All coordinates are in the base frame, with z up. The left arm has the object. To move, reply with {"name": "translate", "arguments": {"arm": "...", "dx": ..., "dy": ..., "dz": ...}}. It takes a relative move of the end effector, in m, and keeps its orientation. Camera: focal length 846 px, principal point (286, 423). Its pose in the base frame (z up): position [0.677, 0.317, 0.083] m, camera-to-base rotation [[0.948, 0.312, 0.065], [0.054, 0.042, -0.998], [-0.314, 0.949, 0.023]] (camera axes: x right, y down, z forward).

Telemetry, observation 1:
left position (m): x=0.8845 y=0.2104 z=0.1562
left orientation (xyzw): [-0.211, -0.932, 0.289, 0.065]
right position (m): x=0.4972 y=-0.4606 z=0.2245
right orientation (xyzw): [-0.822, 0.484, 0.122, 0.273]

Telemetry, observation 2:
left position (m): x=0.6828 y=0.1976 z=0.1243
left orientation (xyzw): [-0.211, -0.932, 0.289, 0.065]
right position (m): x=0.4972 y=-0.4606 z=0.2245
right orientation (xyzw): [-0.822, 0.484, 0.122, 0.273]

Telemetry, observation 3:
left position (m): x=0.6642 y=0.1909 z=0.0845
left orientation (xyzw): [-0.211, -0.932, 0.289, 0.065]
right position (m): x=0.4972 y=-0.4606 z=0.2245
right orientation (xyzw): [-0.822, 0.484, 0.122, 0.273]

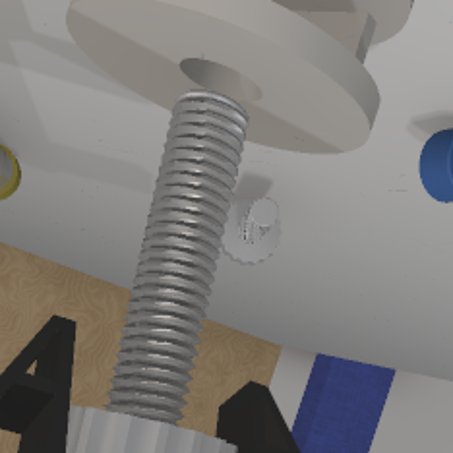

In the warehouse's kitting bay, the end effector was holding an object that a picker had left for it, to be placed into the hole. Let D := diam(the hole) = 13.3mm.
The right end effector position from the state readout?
x=0.4972 y=-0.4606 z=0.2245

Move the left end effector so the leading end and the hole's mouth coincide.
{"name": "translate", "arguments": {"arm": "left", "dx": 0.0001, "dy": 0.0012, "dz": -0.0042}}

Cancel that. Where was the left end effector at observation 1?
x=0.8845 y=0.2104 z=0.1562
